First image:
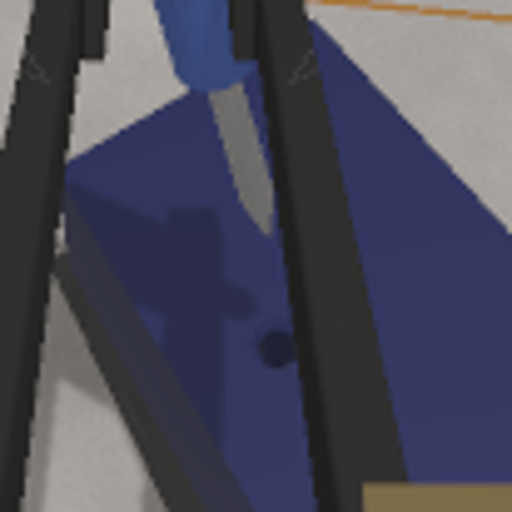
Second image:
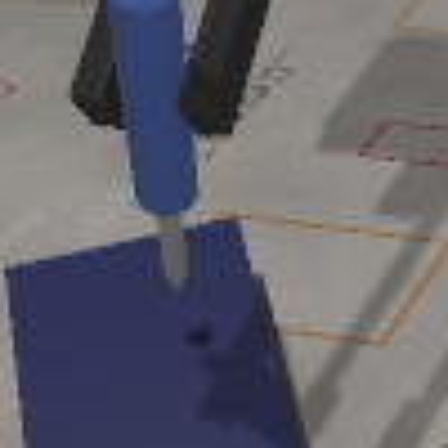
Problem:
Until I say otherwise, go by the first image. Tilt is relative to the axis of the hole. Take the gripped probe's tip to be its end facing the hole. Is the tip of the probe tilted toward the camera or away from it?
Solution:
toward

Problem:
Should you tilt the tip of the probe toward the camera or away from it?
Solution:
away

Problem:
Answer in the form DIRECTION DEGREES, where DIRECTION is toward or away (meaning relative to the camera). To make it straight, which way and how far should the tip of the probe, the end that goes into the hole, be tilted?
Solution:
away 5

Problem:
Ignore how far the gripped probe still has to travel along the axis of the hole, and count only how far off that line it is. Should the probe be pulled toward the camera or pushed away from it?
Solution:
pulled

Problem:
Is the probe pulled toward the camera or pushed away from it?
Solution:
pushed

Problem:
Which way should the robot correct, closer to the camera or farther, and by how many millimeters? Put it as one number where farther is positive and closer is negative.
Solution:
-3.0 mm

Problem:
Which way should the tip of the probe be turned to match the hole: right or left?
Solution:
Left

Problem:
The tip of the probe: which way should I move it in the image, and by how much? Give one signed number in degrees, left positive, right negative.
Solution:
9°
